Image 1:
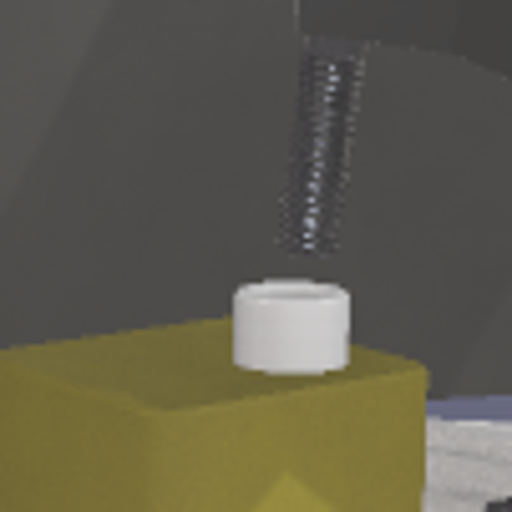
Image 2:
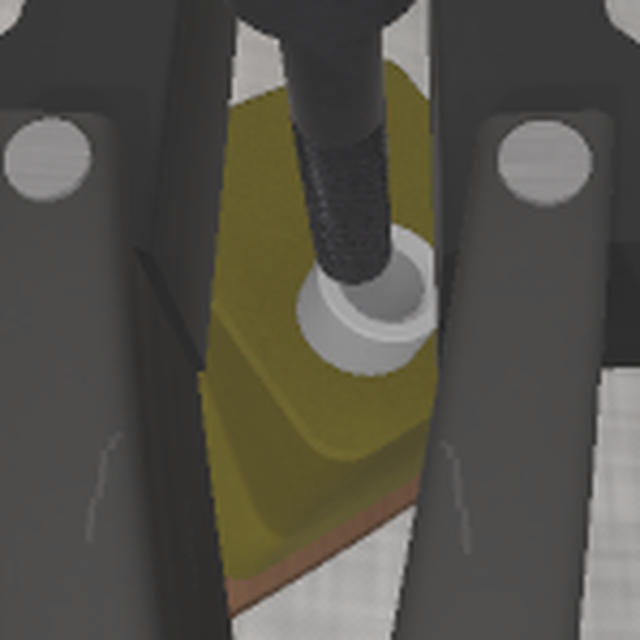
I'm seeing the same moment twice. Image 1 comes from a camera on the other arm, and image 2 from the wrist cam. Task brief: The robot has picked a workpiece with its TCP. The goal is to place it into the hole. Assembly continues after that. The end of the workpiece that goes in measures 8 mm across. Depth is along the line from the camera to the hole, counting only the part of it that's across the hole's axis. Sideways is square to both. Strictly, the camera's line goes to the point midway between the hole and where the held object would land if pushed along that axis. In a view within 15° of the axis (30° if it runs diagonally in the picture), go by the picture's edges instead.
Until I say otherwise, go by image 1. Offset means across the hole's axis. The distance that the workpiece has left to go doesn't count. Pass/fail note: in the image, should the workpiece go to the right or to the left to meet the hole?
To the left

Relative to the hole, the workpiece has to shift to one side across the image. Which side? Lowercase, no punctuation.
left

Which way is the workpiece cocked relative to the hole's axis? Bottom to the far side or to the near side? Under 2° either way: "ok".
Far side

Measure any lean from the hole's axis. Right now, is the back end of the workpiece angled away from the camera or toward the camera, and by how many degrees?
Toward the camera, 19 degrees

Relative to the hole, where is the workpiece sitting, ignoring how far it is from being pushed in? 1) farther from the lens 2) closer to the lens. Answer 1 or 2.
2

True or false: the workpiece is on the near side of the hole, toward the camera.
True

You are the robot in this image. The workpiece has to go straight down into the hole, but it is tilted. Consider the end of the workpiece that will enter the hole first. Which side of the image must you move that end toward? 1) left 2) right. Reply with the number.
2

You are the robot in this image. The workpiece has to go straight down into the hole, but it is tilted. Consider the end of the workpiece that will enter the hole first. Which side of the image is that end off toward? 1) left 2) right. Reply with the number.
1

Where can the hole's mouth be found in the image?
(291, 291)

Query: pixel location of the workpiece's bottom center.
(306, 244)

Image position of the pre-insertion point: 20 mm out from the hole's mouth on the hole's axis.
(293, 140)

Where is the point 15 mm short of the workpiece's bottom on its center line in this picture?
(321, 140)

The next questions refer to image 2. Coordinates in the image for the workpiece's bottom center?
(353, 251)

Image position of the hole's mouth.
(386, 278)

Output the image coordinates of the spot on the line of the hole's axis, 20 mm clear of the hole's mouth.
(449, 180)

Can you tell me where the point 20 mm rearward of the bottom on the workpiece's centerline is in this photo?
(342, 153)

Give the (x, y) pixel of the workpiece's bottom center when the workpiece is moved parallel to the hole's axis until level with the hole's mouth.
(334, 283)

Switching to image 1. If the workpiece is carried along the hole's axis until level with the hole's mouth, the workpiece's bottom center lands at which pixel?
(305, 299)

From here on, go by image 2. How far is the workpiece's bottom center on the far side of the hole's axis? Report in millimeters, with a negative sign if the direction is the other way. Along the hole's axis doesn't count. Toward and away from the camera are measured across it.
-4.0
